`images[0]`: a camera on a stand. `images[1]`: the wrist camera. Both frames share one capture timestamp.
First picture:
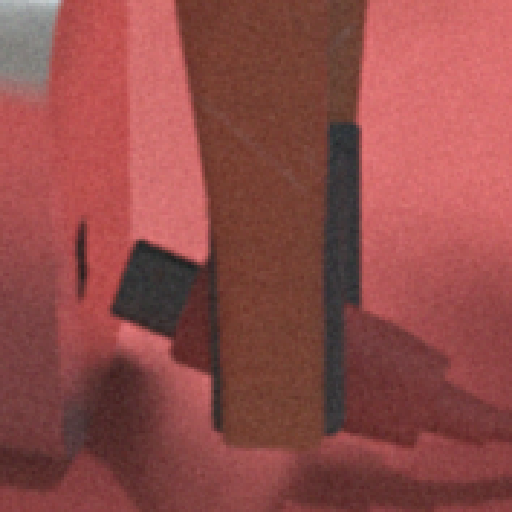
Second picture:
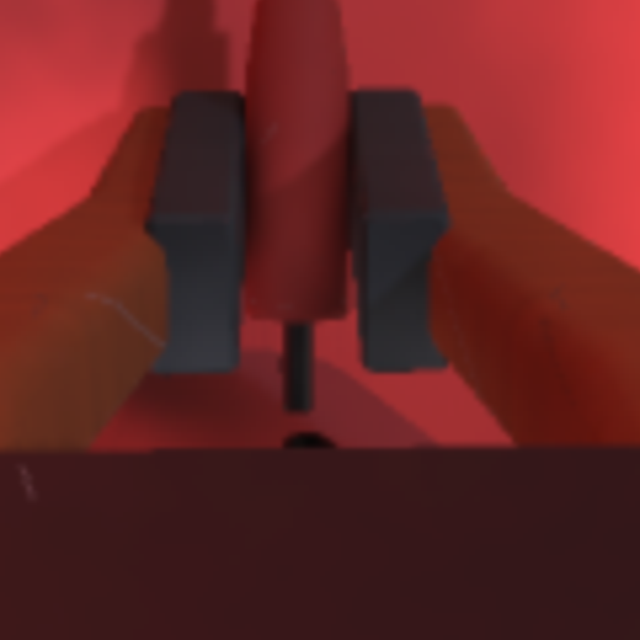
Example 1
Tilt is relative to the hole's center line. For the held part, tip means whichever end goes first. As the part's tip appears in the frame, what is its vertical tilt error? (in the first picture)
Tip tilted up
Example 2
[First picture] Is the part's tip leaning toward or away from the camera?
It's leaning toward the camera.
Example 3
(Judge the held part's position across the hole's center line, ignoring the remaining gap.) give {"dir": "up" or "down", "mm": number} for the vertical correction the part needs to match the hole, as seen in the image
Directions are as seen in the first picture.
{"dir": "up", "mm": 0.9}
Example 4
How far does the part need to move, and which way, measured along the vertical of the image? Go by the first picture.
0.9 mm toward the top
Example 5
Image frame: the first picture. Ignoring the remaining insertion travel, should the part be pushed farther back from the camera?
No.
